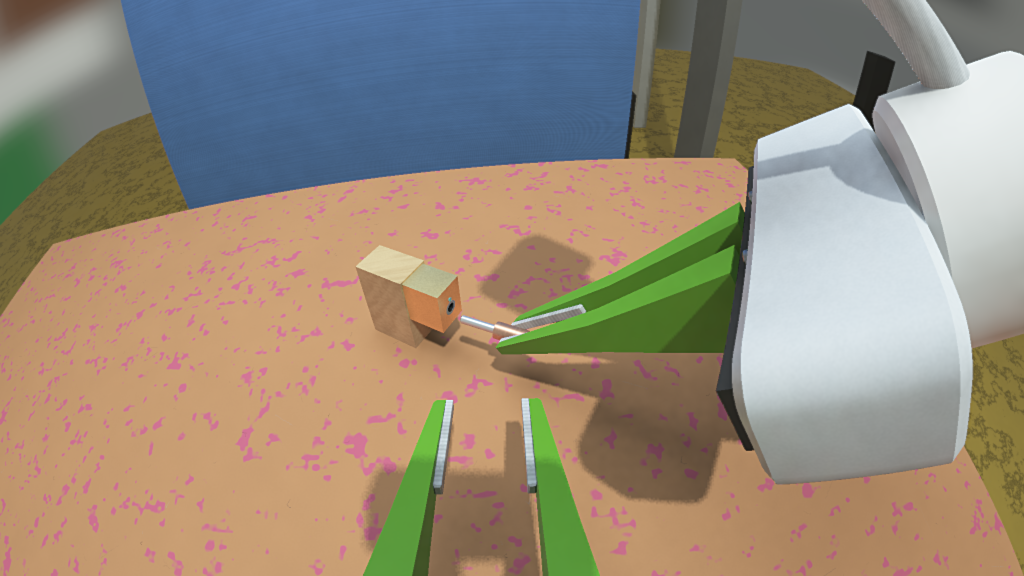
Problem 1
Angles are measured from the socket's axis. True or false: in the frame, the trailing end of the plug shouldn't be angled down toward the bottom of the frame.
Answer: False

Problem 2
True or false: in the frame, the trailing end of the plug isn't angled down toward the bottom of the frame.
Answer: True

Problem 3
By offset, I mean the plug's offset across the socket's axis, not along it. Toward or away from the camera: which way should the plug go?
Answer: Toward the camera

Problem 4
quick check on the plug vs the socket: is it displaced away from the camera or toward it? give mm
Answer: away from the camera, 3 mm

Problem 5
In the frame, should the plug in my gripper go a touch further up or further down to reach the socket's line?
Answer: up

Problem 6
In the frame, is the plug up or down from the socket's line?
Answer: It's down from the line in the frame.
